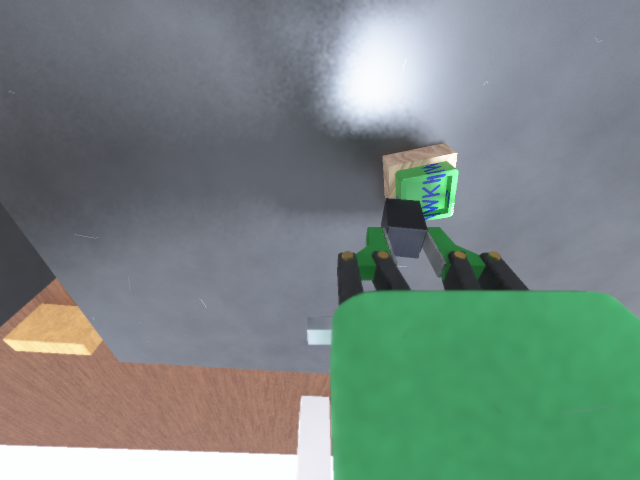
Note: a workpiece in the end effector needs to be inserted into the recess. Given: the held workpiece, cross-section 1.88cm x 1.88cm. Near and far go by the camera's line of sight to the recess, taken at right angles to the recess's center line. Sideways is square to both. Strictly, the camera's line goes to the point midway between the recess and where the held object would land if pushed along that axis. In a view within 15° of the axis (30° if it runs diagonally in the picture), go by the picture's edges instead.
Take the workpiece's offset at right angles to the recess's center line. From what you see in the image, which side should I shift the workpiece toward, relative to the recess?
The right
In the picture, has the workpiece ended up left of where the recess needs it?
Yes
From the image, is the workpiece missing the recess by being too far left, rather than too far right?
Yes
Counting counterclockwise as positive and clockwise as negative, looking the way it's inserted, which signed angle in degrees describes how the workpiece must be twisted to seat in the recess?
12°
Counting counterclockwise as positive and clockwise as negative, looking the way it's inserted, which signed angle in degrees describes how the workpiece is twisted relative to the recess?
-12°
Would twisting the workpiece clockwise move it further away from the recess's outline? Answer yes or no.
Yes
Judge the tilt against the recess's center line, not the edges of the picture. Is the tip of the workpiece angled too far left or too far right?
Too far right
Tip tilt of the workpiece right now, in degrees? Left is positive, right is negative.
-8°
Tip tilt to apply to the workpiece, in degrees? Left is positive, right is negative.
+8°
